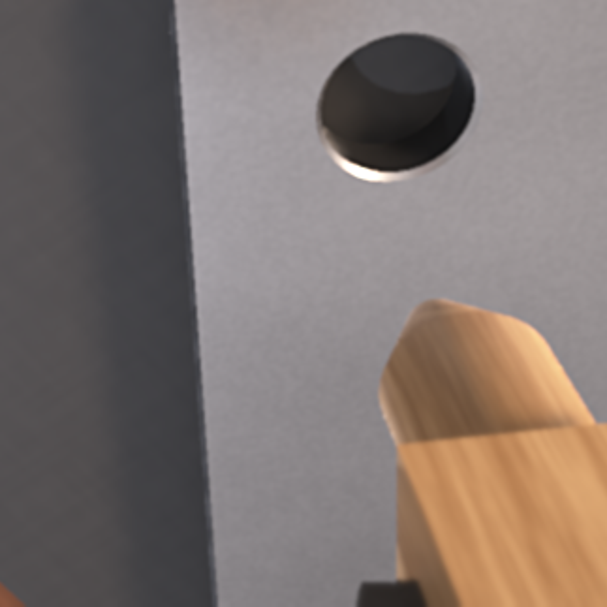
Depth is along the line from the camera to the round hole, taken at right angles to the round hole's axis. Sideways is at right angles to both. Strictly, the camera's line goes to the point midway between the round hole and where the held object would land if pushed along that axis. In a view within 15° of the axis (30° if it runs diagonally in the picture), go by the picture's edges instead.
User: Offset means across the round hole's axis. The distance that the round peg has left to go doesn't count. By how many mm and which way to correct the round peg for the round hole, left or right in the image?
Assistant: 5.7 mm right
